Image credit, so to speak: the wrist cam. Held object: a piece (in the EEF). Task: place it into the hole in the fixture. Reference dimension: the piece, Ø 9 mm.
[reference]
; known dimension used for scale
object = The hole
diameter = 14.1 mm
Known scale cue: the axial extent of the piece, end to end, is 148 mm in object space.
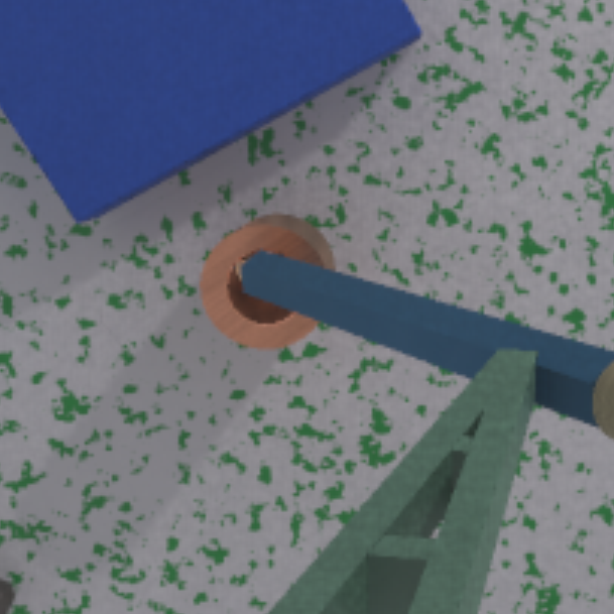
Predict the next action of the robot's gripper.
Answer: Swing the piece's rear end 21.3° left, pivoting on its leading end. Move the piece 3 mm right and 6 mm down in the image. Then guide it straight in.

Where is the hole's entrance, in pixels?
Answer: (265, 287)

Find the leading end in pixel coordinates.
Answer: (236, 266)

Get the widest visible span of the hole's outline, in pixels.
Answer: 76

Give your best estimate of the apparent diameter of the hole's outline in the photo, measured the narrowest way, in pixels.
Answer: 72

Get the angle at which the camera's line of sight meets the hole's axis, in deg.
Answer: 7.0

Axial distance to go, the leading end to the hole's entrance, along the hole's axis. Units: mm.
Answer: Hard to tell from nearly end-on: probably 6 to 35 mm. A look from the side would settle it.

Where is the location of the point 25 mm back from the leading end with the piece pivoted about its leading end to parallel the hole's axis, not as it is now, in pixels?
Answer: (222, 279)

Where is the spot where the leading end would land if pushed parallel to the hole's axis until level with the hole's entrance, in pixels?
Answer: (245, 258)

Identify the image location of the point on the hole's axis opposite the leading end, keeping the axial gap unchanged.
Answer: (258, 298)

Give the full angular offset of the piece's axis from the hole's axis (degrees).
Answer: 21.3
